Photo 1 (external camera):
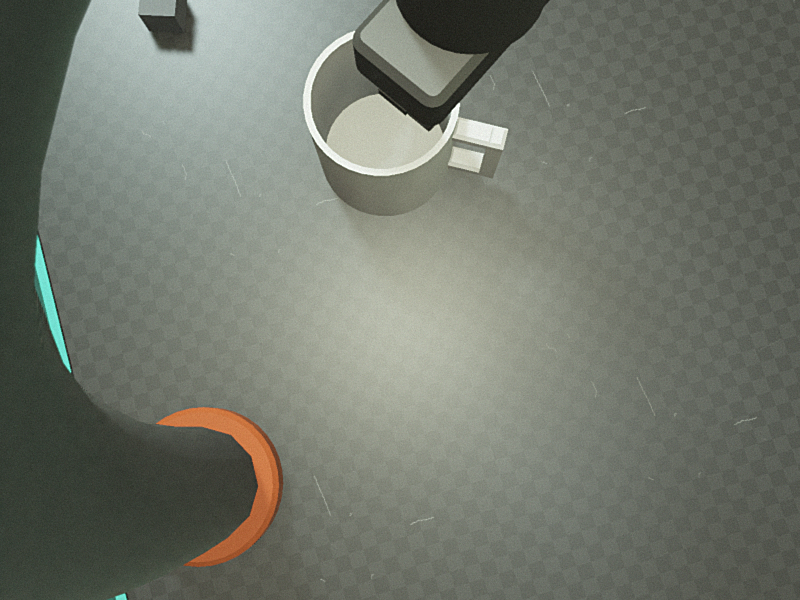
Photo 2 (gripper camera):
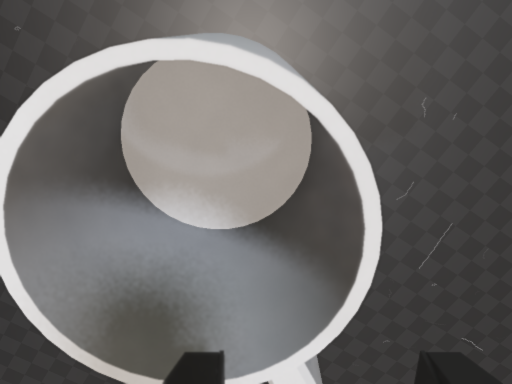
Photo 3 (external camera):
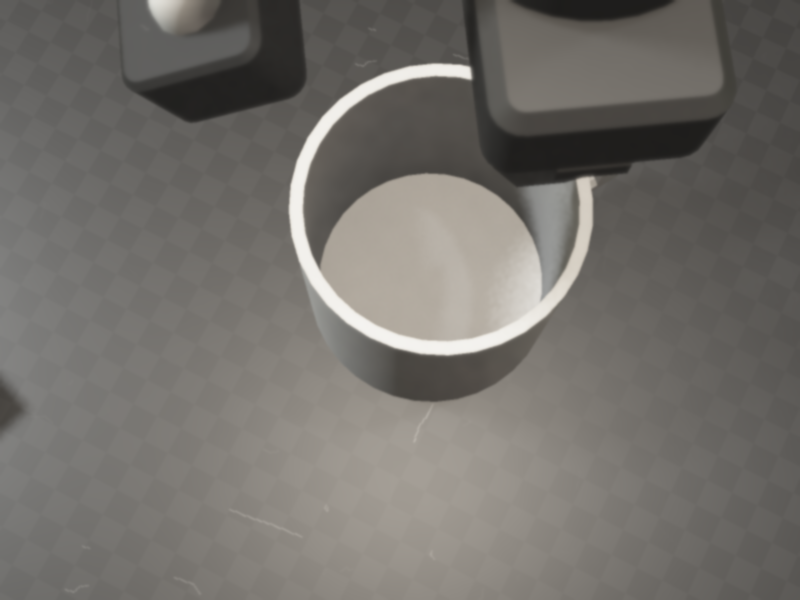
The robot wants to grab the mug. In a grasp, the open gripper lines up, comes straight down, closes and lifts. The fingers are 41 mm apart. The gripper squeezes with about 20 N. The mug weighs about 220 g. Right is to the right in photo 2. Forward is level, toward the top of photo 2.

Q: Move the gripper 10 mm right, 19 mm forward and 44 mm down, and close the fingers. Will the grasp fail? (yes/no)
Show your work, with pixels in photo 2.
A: Open fingertips: [267, 207] and [405, 207]
Their height above the table: 52 mm
Way in: clear.
The fingers overlap it by 36 mm from their tips.
Width at the pads: 7 mm
Once gripped, the pads press on it head-on.
Weight: about 220 g
Center of mass: [217, 185], 36 mm horizontally from the middle of where it's gripped
The pads can hold that.
Answer: no
